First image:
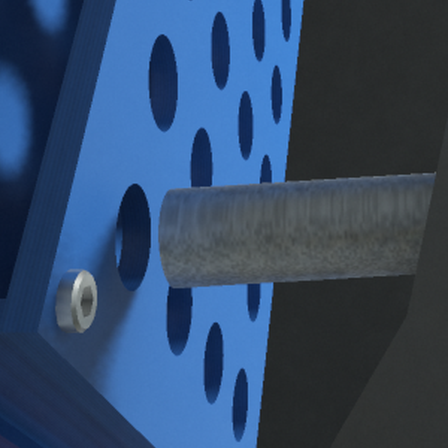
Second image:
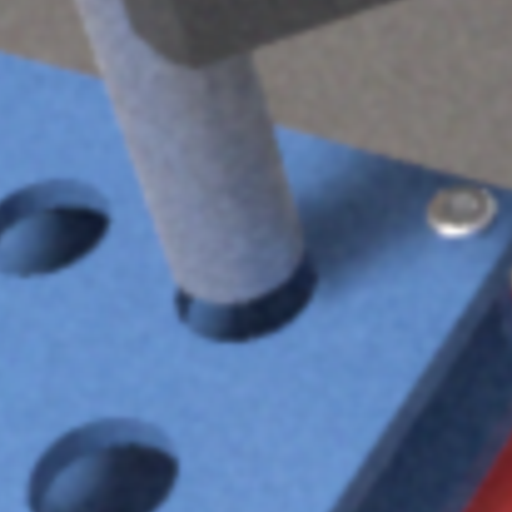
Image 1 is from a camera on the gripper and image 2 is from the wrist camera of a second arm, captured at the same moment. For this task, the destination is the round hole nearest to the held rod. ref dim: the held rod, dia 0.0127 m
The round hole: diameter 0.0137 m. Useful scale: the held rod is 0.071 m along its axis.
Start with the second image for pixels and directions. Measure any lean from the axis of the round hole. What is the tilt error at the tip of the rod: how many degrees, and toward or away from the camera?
3.7° away from the camera
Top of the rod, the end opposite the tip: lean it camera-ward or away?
Away
